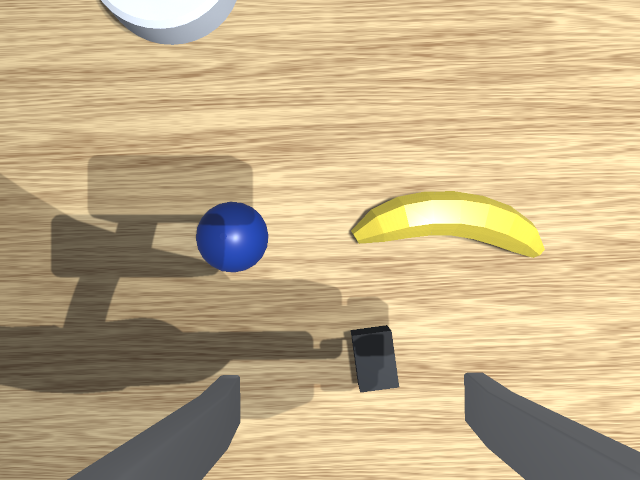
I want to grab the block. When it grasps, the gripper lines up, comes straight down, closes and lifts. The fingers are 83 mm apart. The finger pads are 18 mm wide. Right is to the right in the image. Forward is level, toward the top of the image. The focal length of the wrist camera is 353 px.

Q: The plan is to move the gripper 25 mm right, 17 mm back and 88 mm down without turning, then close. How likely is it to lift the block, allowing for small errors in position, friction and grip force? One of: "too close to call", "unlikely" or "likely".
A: likely

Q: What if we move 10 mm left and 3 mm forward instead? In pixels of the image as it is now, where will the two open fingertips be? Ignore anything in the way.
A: (213, 391) and (437, 389)

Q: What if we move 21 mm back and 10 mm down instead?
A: (246, 441) and (454, 439)
